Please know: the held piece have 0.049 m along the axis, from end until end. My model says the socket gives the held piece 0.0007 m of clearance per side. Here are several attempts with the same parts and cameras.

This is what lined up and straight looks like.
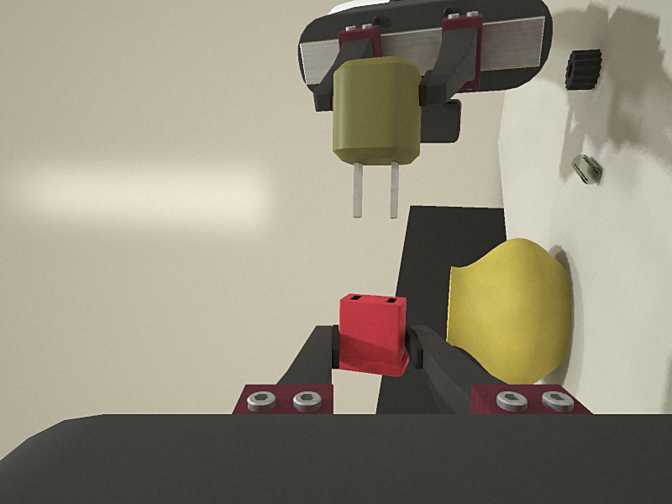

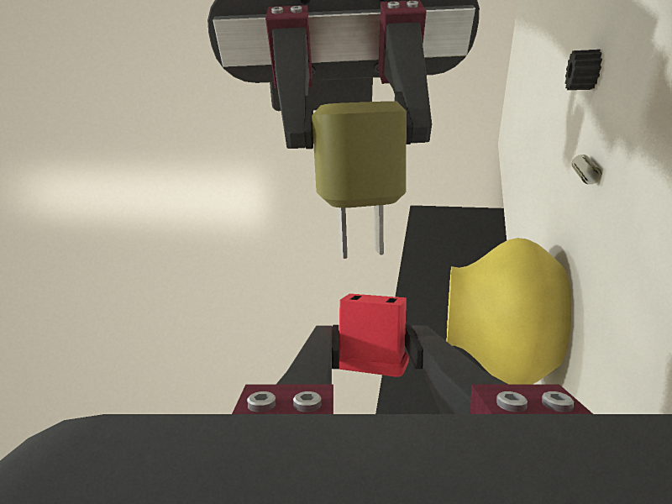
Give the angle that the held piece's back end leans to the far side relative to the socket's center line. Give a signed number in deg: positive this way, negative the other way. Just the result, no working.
-12
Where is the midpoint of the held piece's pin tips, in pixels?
(361, 254)
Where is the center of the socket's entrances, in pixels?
(373, 299)
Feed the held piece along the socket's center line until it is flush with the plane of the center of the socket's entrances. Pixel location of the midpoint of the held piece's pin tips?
(360, 298)
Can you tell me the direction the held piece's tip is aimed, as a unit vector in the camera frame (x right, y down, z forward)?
[0.04, 0.95, 0.30]

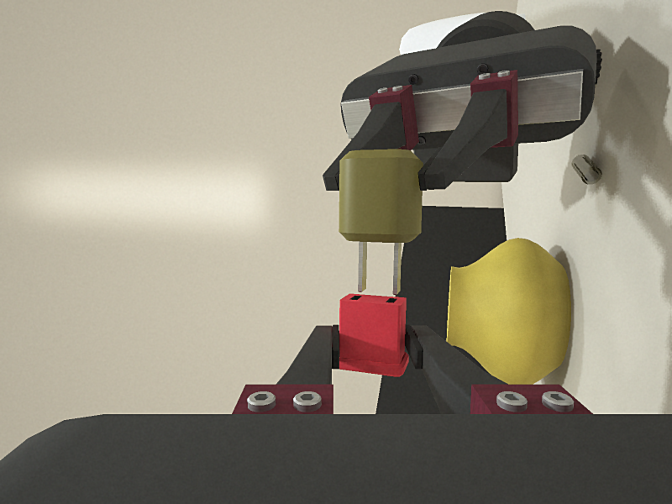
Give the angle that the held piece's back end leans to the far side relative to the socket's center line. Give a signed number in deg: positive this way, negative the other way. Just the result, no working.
0
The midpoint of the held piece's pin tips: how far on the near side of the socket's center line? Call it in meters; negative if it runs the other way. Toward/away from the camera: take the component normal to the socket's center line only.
-0.0062
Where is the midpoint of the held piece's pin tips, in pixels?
(379, 292)
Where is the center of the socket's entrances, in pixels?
(373, 299)
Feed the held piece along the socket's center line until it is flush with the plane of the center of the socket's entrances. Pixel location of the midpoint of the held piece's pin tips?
(379, 295)
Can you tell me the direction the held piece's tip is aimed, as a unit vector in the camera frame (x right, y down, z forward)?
[-0.01, 1.00, 0.10]

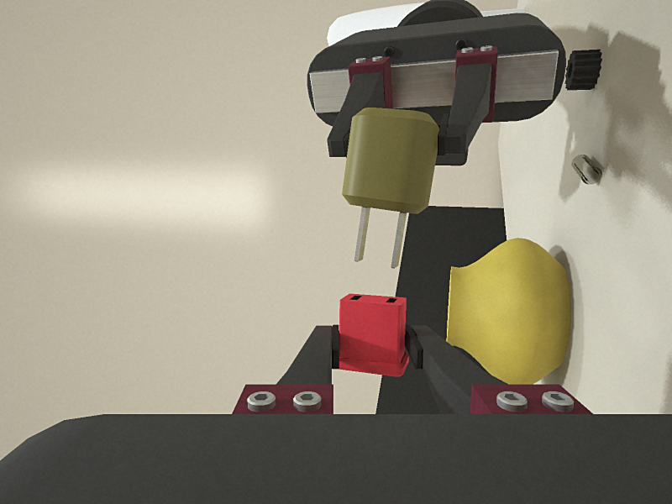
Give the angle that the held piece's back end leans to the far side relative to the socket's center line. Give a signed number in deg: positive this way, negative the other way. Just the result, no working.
-1
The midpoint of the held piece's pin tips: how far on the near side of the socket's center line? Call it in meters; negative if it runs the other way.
0.0017
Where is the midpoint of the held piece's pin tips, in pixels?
(376, 264)
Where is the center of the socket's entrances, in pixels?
(373, 299)
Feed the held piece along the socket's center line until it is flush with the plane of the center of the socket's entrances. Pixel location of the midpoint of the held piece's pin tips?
(375, 300)
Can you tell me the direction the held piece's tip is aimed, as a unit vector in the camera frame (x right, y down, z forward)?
[-0.13, 0.98, 0.13]

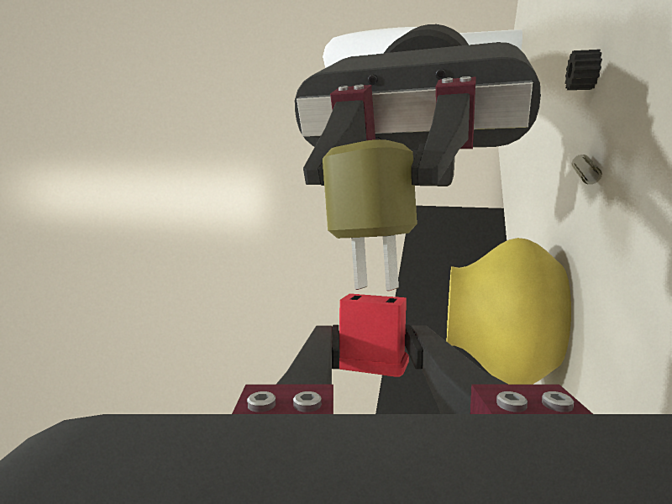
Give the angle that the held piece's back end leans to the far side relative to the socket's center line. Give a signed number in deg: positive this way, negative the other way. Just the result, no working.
1
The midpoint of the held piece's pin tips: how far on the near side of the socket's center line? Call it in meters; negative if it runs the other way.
-0.0018
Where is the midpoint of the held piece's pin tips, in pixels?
(376, 289)
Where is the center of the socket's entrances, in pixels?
(373, 299)
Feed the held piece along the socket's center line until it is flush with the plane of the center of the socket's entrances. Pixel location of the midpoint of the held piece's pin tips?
(376, 298)
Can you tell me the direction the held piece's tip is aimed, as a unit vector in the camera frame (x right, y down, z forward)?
[0.07, 1.00, 0.07]

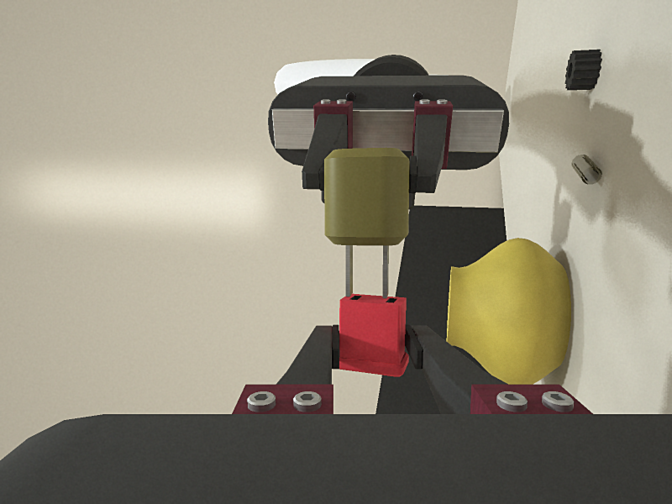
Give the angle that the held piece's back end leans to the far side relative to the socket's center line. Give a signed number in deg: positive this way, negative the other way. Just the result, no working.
-1
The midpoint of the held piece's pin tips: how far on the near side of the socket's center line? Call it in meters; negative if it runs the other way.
0.0002
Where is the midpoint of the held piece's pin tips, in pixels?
(367, 296)
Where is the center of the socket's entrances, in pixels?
(373, 299)
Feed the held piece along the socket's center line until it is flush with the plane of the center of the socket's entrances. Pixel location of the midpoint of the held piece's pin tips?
(367, 299)
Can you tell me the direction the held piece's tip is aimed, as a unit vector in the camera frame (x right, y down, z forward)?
[0.00, 0.99, 0.12]

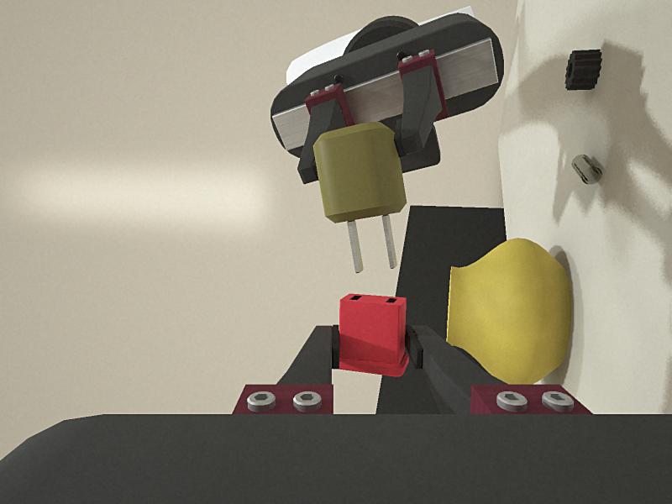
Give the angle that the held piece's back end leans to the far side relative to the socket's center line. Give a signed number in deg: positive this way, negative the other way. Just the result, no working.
1
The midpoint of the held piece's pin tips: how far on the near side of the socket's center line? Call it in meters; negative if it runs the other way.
-0.0055
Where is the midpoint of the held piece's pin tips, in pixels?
(376, 269)
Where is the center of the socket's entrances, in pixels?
(373, 299)
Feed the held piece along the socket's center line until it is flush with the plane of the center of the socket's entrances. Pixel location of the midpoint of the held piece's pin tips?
(375, 296)
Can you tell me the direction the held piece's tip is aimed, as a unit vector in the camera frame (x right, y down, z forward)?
[0.17, 0.98, 0.07]
